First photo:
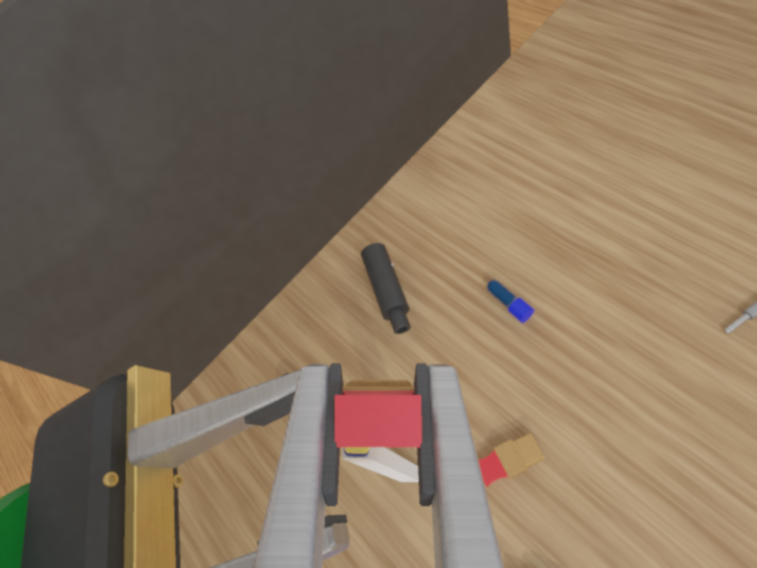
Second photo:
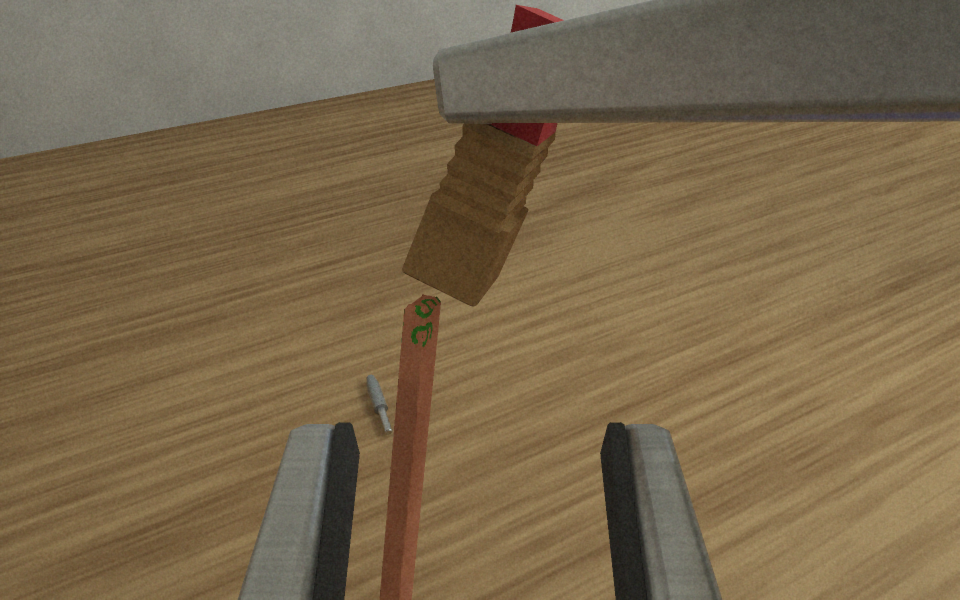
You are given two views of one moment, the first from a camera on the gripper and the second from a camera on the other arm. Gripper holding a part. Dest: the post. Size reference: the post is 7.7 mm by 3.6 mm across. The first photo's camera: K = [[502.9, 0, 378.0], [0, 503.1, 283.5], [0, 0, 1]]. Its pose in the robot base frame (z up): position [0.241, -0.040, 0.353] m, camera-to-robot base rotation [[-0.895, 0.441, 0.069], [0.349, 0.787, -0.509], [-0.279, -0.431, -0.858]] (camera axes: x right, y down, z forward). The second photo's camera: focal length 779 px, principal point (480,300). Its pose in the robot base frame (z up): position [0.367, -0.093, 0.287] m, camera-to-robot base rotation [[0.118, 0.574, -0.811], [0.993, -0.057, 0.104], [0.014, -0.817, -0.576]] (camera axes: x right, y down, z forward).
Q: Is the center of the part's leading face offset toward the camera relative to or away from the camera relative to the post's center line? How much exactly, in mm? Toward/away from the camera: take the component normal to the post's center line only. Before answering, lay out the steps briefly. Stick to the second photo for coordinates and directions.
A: The second photo: leading end at (451,274), post at (423,300)
The first photo: leading end at (379,402), post at (365,394)
Let g be the gap along the axis, d the offset away from the second photo's camera, and s the offset to the right in the second photo
s ≈ 4.0 mm
In the second photo it looks 4.5 mm out along the axis: 0.96 g + 0.28 d = 4.5
In the first photo it looks 4.2 mm across the axis (right is positive): 0.92 d + 0.4 s = 4.2
Solving: g = 3.9 mm, d = 2.8 mm
=> away, 2.8 mm
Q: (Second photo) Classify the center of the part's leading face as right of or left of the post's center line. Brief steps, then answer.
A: Leading end at (451,274), post at (423,300)
Gap along the axis ≈ 3.8 mm
Pushed straight on, it lands at (449,297)
Its miss has a component of 25.7 px right
Scale that way ≈ 6.4 px/mm
Offset = 25.7 / 6.4 = 4.0 mm
=> right
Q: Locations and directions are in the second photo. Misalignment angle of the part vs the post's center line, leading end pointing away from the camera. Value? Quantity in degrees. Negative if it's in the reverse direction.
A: 9
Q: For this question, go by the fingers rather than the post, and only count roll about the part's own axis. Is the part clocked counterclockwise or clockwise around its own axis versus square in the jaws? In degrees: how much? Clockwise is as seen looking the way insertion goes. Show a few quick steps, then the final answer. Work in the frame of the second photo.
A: Across its leading end, its midline runs from (416,257) to (487,291)
Square in the fingers, that would run from (416,257) to (487,291)
So it's rolled about 0°
=> 0°
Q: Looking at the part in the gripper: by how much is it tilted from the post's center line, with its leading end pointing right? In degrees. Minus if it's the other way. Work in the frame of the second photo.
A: -16
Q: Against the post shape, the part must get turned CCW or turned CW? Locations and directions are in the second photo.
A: CW
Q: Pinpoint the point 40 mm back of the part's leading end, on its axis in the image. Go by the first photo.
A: (378,420)
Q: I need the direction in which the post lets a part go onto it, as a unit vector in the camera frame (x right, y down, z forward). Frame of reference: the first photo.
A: [-0.06, 0.44, 0.90]
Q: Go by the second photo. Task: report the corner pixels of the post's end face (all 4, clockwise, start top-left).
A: (407,304), (422,293), (438,296), (424,307)
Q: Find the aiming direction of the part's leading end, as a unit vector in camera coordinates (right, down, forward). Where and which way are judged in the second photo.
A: [-0.38, 0.84, 0.39]
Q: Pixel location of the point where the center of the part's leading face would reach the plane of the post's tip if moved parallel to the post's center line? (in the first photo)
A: (378,406)
